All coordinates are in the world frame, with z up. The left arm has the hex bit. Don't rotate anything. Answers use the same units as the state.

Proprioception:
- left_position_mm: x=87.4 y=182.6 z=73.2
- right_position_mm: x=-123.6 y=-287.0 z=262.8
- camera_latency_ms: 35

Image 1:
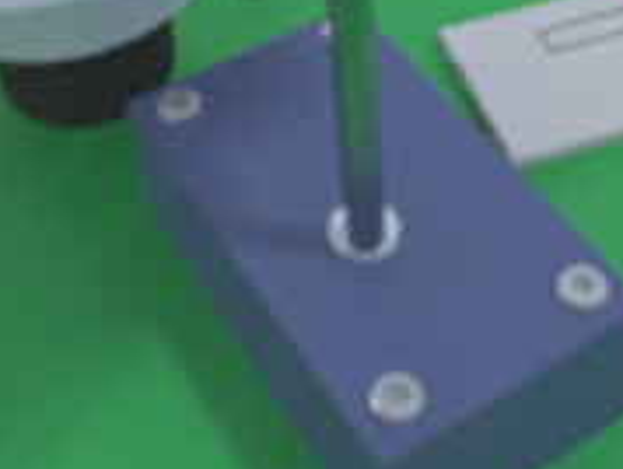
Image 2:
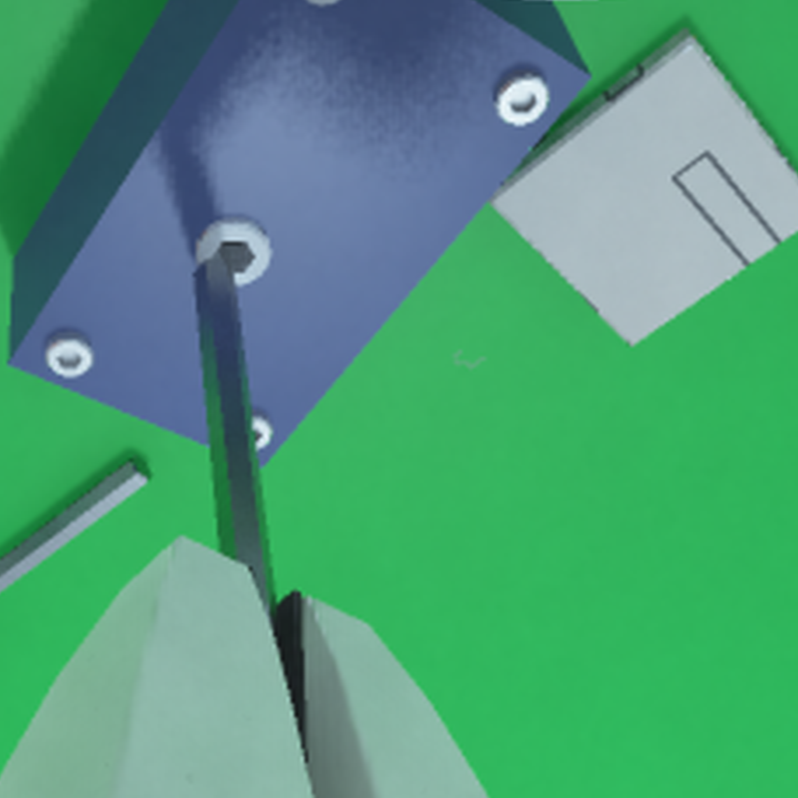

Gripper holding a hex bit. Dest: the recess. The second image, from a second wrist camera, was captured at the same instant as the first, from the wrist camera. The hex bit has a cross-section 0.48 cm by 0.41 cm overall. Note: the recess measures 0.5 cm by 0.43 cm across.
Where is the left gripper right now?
x=87.4 y=182.6 z=73.2

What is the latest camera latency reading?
35 ms
